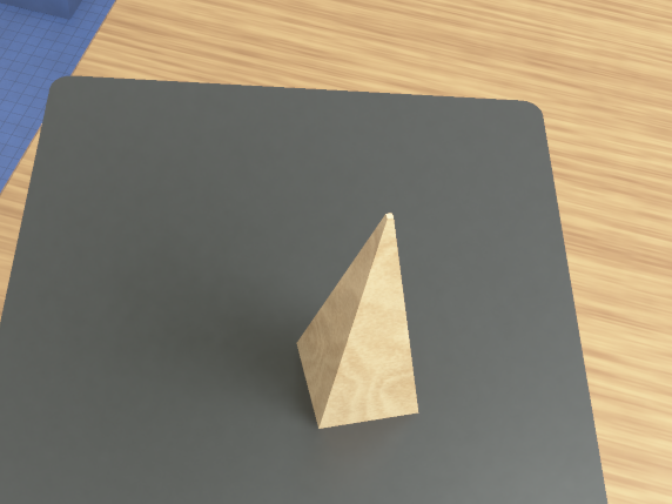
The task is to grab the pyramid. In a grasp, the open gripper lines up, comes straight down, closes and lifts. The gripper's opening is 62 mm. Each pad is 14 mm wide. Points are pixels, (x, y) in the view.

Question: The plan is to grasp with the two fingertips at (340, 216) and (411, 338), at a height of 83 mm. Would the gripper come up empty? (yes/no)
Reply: no
